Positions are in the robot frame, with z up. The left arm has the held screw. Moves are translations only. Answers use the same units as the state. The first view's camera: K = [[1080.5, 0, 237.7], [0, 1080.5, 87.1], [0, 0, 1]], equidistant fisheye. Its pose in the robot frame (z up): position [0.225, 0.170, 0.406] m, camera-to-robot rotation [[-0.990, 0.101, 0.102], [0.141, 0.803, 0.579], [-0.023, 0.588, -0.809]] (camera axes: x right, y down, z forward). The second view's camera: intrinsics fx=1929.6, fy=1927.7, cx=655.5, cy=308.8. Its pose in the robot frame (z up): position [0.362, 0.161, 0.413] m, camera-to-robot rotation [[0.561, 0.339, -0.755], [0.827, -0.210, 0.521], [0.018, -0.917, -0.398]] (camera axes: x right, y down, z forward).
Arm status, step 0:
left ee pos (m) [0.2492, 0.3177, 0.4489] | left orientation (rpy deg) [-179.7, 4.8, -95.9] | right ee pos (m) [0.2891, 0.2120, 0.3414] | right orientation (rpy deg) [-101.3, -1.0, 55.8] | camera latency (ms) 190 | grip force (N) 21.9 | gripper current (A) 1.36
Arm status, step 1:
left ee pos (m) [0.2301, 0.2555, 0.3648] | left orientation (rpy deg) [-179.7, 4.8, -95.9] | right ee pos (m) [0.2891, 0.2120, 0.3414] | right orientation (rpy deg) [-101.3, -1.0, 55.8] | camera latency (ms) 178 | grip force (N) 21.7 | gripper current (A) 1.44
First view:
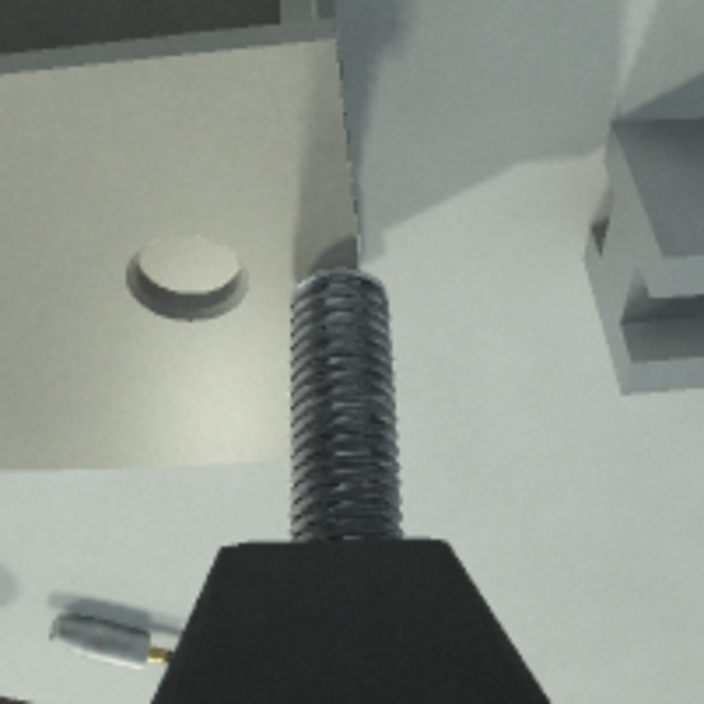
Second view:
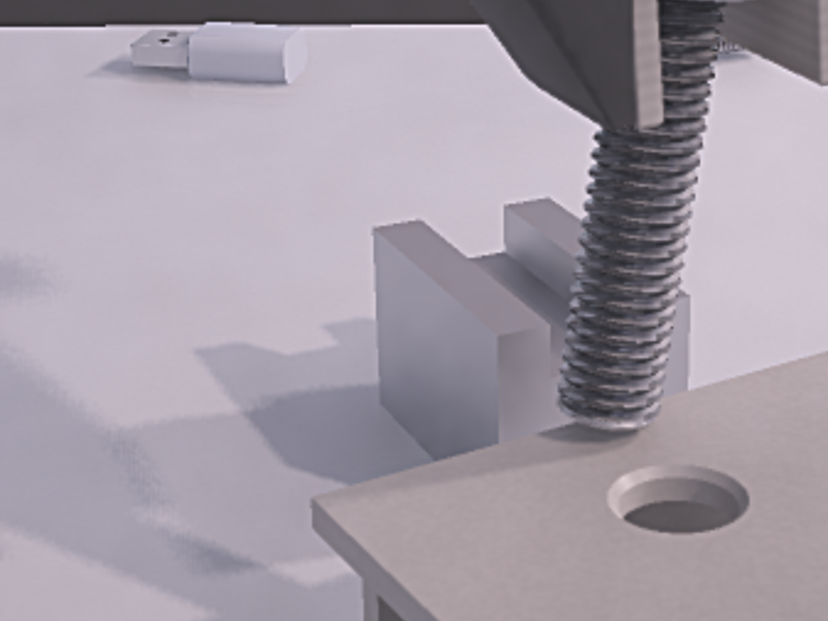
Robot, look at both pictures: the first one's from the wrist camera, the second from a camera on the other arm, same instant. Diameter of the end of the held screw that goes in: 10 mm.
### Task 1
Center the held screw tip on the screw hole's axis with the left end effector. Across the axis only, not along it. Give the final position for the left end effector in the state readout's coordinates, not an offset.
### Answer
[0.2449, 0.2533, 0.3648]

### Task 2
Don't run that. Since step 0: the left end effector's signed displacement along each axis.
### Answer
[-0.0191, -0.0622, -0.0841]

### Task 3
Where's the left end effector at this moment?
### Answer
[0.2301, 0.2555, 0.3648]

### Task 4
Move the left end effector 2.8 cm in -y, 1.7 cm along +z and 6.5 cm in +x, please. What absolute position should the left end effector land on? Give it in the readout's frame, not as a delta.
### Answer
[0.2951, 0.2275, 0.3818]
